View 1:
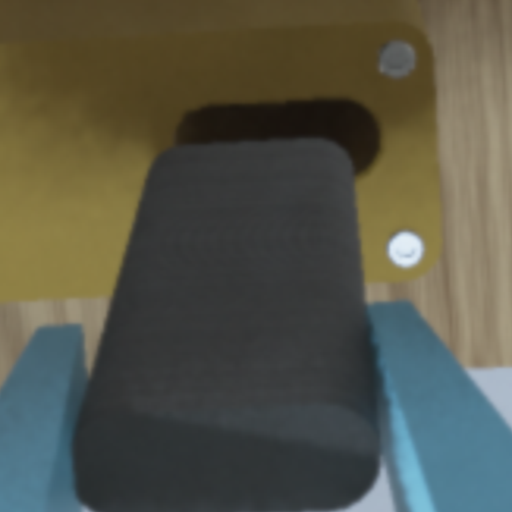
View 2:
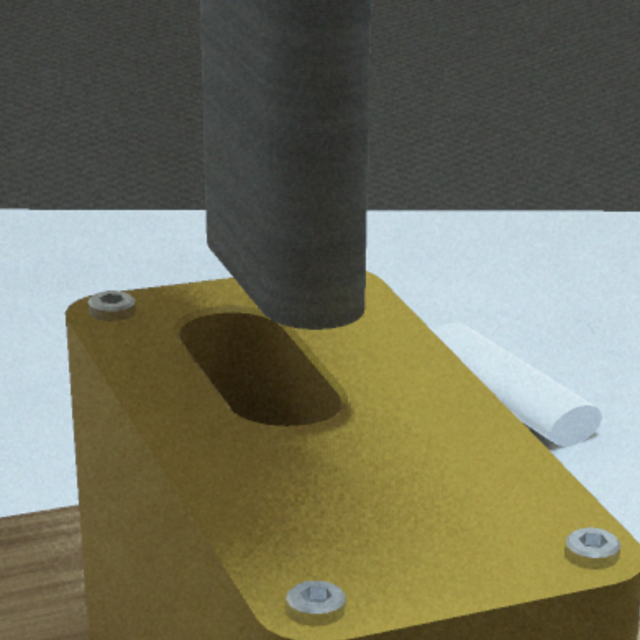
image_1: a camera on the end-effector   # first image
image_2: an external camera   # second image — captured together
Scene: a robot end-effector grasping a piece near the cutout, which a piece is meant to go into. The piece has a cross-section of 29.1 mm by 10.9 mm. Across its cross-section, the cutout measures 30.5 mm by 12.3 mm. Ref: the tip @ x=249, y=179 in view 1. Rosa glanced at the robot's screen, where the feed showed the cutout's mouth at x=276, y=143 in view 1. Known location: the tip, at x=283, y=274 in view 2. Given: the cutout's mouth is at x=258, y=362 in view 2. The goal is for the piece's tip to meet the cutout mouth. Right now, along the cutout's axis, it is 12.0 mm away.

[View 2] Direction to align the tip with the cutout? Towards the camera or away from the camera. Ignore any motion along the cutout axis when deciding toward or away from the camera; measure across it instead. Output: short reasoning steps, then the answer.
View 2: tip at x=283, y=274, cutout at x=258, y=362
View 1: tip at x=249, y=179, cutout at x=276, y=143
Let g be the gap along the axis, d the offset away from view 2's camera, and s the offset to the right in view 2
s ≈ 2.8 mm
In view 2 it looks 9.5 mm out along the axis: 0.9 g + 0.44 d = 9.5
In view 1 it looks -3.4 mm across the axis (right is positive): 0.97 d - 0.23 s = -3.4
Solving: g = 11.9 mm, d = -2.8 mm
So: Away
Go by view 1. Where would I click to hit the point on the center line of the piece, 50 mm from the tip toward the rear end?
x=238, y=299
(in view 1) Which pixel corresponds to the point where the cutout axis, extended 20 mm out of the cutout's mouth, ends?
x=274, y=181
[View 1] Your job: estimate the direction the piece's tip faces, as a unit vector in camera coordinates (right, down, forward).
[0.03, -0.25, 0.97]
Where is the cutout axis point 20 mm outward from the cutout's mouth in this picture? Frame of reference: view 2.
x=256, y=193
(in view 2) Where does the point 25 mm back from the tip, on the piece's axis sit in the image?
x=282, y=45
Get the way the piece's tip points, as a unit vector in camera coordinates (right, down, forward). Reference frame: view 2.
[-0.07, 0.84, 0.53]
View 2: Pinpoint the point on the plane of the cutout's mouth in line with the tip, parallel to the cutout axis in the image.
x=283, y=373
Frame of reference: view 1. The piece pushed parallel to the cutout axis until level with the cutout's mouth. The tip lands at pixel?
x=251, y=156
